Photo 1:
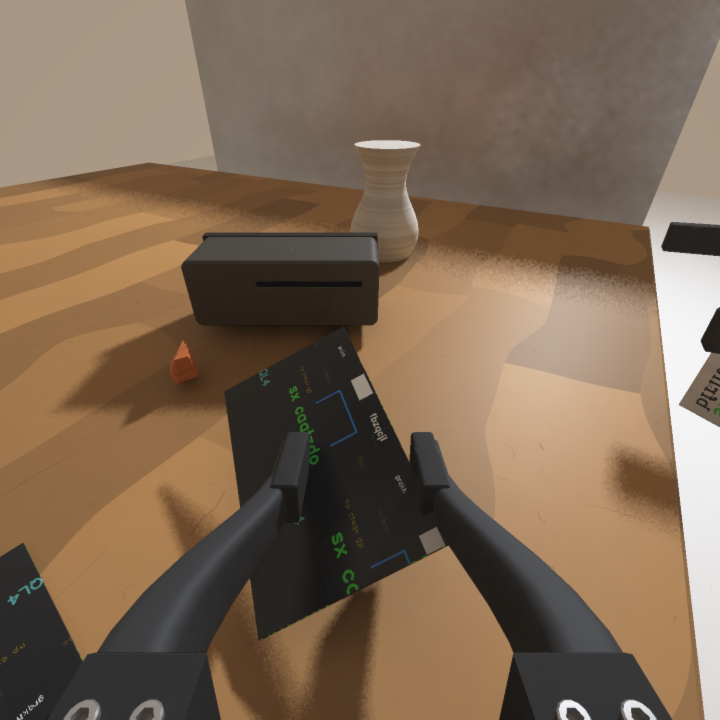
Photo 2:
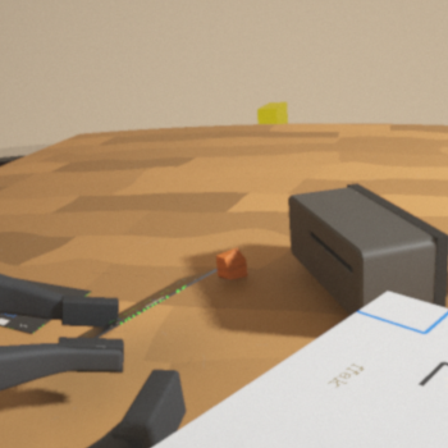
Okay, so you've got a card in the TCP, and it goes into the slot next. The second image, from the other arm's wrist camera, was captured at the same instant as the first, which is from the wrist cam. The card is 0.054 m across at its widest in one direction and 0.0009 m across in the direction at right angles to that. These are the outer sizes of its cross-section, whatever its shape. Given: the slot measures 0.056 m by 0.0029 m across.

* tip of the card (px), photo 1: (283, 359)
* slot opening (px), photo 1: (308, 284)
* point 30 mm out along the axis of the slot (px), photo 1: (301, 312)
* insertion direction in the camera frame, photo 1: [0.00, -0.58, 0.81]
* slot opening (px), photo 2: (329, 250)
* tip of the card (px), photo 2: (196, 275)
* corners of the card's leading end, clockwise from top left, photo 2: (180, 278), (215, 268), (216, 270), (181, 280)
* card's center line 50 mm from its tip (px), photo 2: (106, 326)
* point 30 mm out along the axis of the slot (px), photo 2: (271, 261)
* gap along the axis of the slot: 66.7 mm
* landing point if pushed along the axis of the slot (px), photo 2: (327, 251)
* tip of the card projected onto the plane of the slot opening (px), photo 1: (303, 286)

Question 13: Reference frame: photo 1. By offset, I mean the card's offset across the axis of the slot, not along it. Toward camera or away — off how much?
1.9 mm away from the camera.

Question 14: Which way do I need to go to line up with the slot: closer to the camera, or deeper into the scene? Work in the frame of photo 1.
Closer to the camera.

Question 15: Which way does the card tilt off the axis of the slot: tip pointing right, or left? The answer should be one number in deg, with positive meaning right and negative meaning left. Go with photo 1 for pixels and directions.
-21

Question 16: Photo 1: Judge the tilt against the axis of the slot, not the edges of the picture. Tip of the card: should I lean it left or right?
Right.

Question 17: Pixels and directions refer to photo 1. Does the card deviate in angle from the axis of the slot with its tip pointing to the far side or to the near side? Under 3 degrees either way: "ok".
near side

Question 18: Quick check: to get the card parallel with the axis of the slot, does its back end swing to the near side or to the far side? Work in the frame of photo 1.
near side

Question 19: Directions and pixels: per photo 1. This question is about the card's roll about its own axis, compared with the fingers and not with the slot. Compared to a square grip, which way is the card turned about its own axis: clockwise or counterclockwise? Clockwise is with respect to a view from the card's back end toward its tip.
counterclockwise

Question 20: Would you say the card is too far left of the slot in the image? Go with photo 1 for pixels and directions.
Yes

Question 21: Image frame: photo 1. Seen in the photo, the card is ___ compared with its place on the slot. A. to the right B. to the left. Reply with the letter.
B

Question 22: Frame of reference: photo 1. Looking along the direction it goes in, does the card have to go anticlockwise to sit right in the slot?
No

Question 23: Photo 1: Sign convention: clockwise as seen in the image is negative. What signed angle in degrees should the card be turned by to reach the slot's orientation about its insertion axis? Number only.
-23
